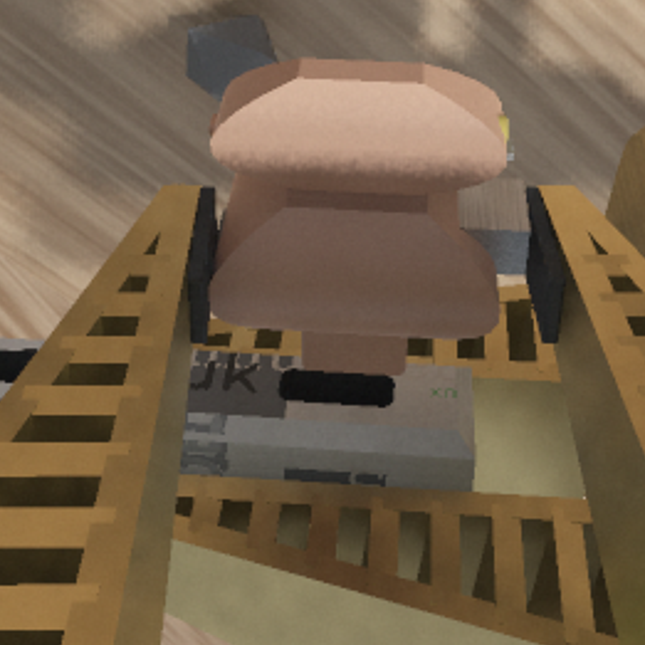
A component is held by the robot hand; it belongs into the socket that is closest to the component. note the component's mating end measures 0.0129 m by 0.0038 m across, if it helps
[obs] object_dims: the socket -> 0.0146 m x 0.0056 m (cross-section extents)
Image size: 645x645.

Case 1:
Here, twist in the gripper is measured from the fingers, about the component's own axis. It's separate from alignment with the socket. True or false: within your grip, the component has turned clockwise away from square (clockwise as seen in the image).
True
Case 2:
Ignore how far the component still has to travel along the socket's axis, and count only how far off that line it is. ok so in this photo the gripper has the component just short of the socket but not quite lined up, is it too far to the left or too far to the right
too far to the right
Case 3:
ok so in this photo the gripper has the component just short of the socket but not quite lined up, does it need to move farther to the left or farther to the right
farther to the left
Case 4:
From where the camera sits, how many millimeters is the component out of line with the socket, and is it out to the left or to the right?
2 mm, to the right
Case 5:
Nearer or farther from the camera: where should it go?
farther
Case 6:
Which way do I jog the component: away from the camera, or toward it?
away
